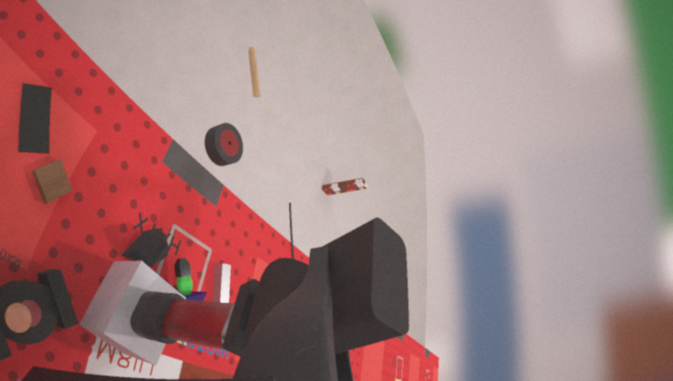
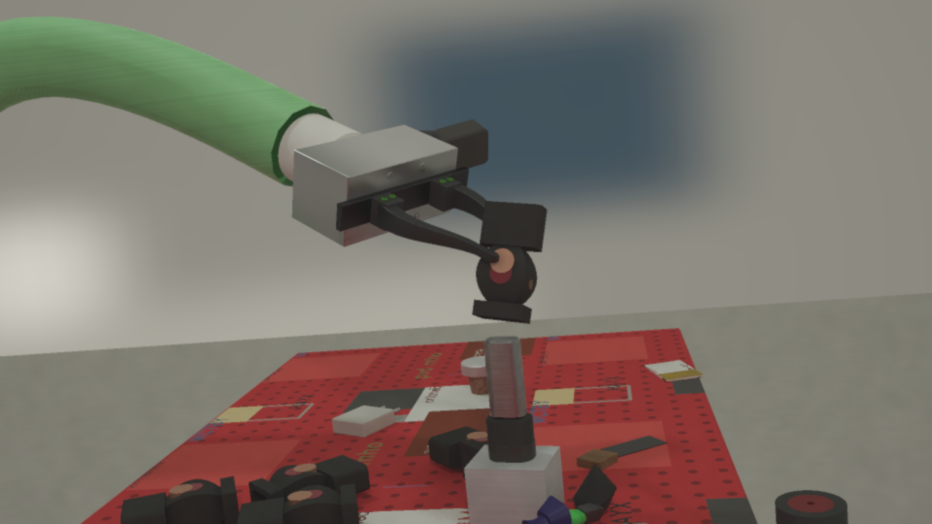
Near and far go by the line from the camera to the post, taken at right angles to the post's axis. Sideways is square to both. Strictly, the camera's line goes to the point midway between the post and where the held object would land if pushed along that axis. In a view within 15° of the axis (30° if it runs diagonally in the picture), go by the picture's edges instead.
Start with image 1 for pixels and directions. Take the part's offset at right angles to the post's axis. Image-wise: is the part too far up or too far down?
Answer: Too far up

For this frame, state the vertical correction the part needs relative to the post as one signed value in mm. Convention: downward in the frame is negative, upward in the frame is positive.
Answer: -1 mm

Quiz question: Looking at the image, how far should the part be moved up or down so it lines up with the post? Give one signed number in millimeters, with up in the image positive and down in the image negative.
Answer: -1 mm

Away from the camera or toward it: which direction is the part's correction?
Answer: Away from the camera.

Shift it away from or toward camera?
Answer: Away

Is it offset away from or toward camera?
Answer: Toward

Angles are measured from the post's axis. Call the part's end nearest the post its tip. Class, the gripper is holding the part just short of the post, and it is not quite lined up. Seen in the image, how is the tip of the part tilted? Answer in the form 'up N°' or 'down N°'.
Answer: down 14°

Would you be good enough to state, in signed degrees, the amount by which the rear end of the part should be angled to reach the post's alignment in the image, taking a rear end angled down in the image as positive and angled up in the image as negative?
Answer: +14°

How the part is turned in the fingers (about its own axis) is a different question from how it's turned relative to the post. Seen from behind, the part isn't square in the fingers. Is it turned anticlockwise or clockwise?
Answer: anticlockwise

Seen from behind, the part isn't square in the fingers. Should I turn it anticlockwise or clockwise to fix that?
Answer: clockwise

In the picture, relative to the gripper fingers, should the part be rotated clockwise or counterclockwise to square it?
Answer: It should be rotated clockwise.

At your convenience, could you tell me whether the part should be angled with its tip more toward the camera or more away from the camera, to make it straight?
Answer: Toward
